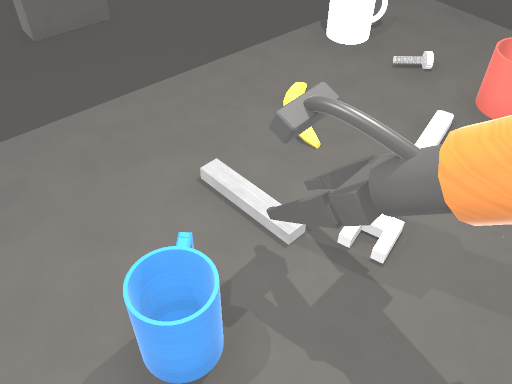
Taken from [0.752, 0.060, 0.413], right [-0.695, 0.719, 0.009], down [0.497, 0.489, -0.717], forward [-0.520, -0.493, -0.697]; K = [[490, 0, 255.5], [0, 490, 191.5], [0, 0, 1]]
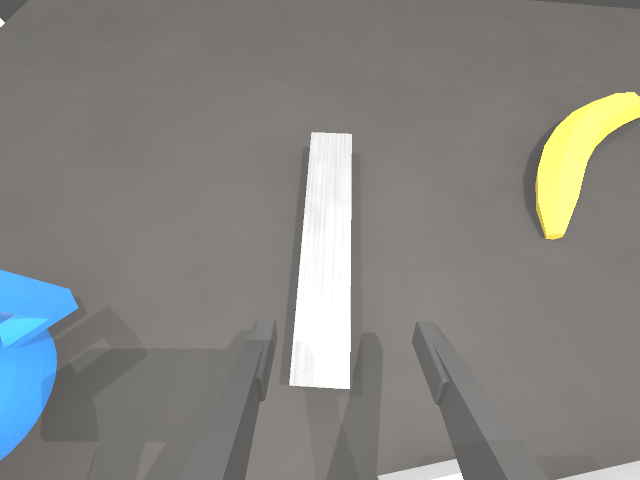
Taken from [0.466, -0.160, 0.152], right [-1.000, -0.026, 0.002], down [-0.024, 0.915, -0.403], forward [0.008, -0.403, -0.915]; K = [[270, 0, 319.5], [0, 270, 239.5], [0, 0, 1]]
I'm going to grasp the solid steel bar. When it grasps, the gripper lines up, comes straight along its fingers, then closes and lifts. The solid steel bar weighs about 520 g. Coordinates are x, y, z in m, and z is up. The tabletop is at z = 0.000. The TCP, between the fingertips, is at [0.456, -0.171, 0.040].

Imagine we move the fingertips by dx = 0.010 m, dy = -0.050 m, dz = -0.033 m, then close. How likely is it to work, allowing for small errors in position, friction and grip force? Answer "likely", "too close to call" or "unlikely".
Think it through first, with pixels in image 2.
Open fingertips: [275, 244] and [368, 246]
Their height above the table: 0.007 m
Way in: clear.
The fingers overlap it by 0.021 m from their tips.
Width at the pads: 0.027 m
Once gripped, the pads press on it head-on.
Weight: about 520 g
Center of mass: [326, 240]
The pads can hold that.
Answer: likely

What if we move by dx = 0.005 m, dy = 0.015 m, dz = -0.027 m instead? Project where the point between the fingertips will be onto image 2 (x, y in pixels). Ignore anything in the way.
[329, 370]

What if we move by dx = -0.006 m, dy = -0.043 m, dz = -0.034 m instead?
[350, 258]

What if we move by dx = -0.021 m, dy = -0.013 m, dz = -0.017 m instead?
[386, 306]
